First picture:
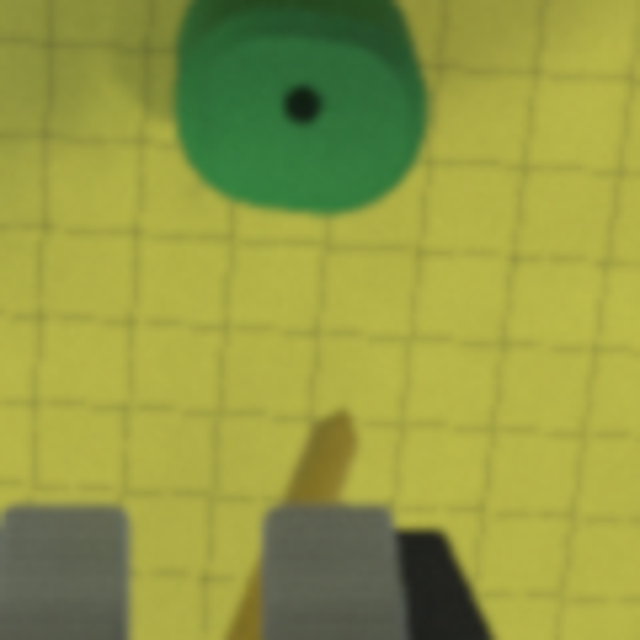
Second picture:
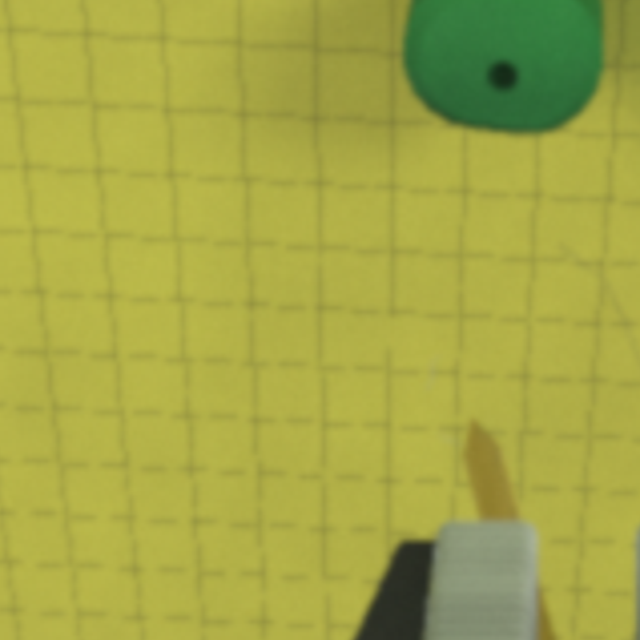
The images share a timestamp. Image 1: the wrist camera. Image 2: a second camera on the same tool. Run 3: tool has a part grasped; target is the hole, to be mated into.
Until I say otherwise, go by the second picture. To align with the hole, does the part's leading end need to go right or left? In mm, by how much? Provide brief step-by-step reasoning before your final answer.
Tip at (473, 421), hole at (502, 76)
Gap along the axis ≈ 60.4 mm
Pushed straight in, it lands at (501, 75)
Its miss has a component of 1.2 px left
Scale that way ≈ 10.11 px/mm
Offset = 1.2 / 10.11 = 0.1 mm
Answer: right, 0.1 mm

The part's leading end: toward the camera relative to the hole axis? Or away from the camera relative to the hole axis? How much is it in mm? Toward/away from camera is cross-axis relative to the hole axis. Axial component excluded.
toward, 0.1 mm

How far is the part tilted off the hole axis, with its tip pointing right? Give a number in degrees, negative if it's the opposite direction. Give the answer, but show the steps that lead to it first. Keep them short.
Tip at (473, 421)
10 mm back along its center line: (495, 500)
If it were straight, that would be at (466, 501)
The difference has a component of 28.2 px right
At about 14.27 px/mm, that's 28.2 / 14.27 = 2.0 mm
Its rear end leans asin(2.0 / 10) = 12° that way, so its tip points left
Answer: -12
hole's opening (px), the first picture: (302, 105)
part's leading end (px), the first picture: (344, 411)
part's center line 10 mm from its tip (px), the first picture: (316, 483)
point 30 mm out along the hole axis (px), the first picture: (319, 232)
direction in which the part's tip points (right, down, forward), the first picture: [0.20, -0.39, 0.90]
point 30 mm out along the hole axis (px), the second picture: (491, 223)
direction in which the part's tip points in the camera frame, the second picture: [-0.20, -0.58, 0.79]
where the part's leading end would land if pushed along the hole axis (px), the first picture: (303, 106)

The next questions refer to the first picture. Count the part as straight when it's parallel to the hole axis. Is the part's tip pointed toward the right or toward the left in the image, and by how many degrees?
Toward the right, 11°

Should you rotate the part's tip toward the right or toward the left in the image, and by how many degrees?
Toward the left, 11°
